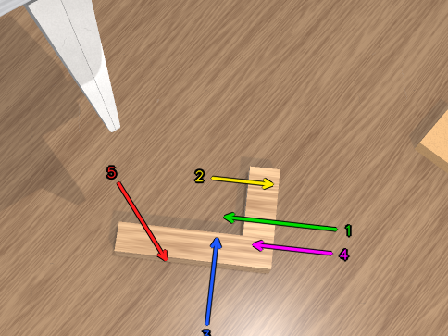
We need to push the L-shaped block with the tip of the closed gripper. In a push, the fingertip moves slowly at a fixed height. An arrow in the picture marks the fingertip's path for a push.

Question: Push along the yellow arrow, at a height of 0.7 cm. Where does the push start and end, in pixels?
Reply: From [212, 178] to [271, 184]

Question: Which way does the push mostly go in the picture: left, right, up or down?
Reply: right

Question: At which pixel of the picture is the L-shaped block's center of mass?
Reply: [216, 233]

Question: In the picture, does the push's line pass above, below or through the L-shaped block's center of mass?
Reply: Above it

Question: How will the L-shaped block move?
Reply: It slides, and turns clockwise by about 15° (seen from above).
